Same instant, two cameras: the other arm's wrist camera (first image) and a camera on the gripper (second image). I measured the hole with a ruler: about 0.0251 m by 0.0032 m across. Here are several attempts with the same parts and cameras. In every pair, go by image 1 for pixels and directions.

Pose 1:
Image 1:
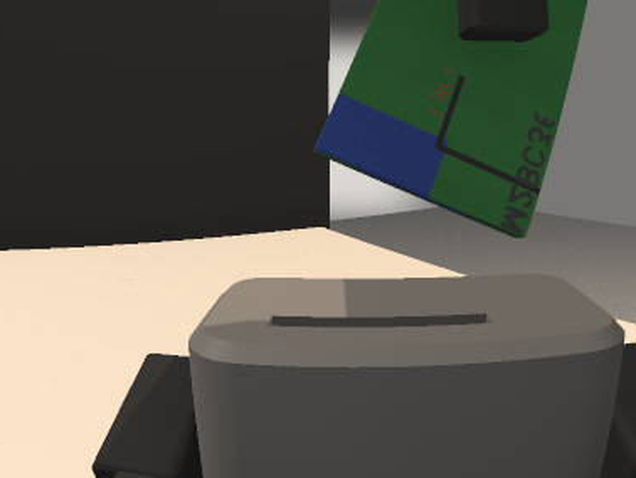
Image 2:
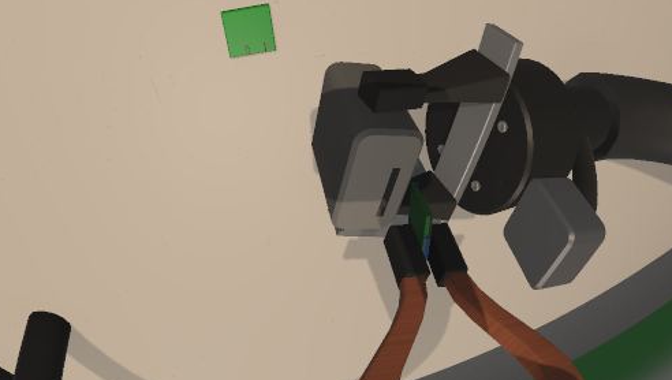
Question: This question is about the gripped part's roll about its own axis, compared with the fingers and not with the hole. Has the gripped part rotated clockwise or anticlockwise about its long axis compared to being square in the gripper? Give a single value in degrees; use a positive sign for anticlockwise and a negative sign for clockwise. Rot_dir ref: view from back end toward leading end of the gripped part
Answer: 4
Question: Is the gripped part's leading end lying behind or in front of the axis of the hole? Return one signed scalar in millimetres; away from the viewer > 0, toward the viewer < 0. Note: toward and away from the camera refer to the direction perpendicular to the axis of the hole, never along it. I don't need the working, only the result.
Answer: -3.5
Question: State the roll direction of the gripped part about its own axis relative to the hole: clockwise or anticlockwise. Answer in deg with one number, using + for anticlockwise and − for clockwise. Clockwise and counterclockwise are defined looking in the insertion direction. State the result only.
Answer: 8

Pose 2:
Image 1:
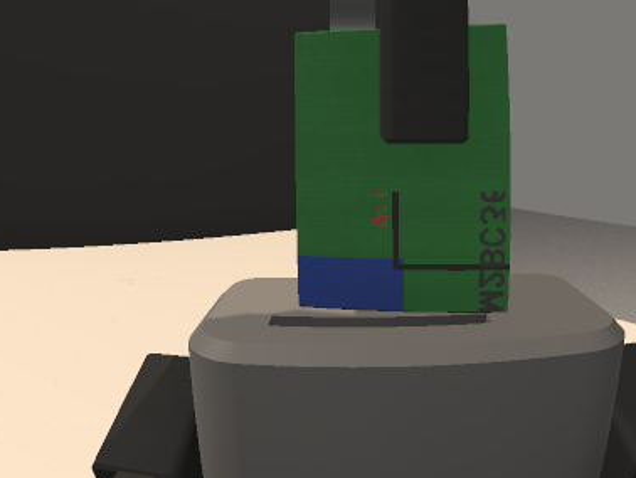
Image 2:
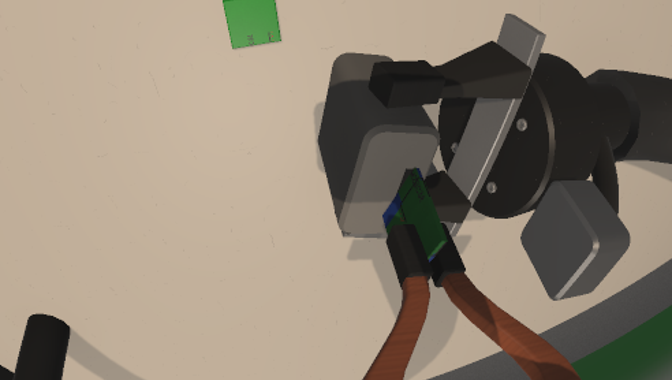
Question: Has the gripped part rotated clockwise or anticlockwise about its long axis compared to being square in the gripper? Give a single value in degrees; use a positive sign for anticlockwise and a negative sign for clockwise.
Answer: -11
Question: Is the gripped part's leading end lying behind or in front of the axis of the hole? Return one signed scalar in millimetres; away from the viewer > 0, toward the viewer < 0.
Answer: 1.2
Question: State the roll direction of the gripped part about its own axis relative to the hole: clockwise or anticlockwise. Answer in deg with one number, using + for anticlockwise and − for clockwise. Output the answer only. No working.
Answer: -11

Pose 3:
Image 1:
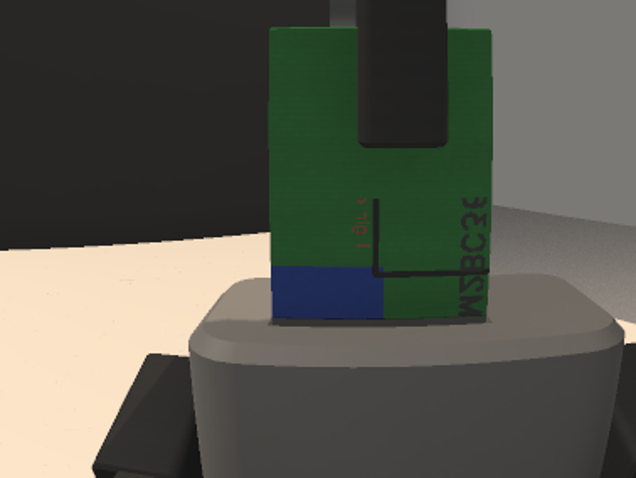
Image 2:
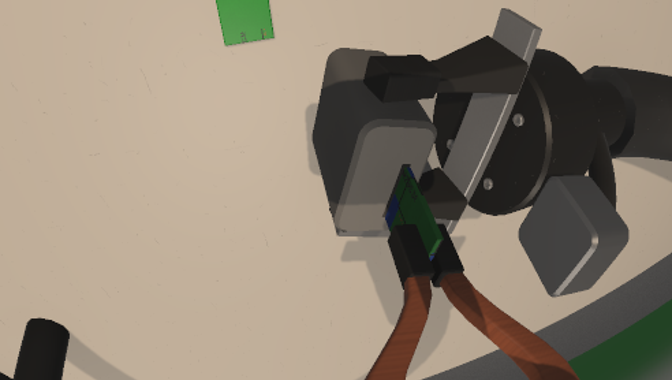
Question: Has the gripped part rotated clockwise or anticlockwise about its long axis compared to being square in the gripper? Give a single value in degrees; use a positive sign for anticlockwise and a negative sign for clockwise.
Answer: 0
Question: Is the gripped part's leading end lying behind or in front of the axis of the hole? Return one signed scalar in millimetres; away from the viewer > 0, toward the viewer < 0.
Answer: -0.2
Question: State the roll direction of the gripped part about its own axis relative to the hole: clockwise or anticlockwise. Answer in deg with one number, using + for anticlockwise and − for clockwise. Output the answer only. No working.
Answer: 0
